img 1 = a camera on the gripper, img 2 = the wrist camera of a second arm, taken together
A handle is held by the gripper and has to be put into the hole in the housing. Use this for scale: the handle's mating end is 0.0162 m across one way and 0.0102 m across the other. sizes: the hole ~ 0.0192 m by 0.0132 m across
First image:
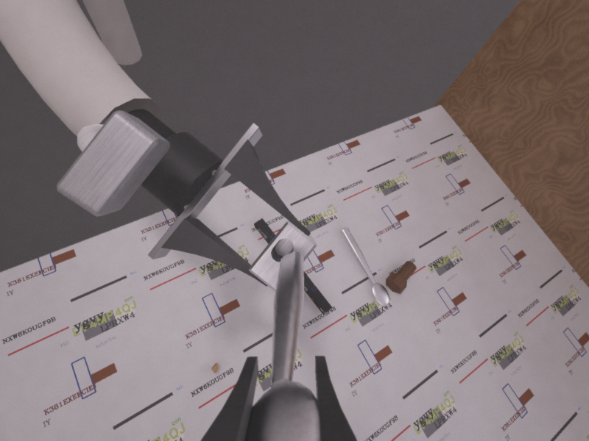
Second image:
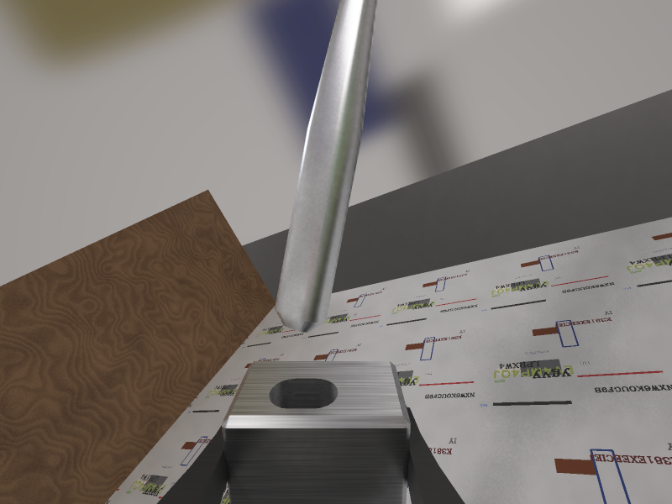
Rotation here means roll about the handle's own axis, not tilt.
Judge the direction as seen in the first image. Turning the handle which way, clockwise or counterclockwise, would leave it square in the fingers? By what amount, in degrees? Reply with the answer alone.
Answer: clockwise, 23°
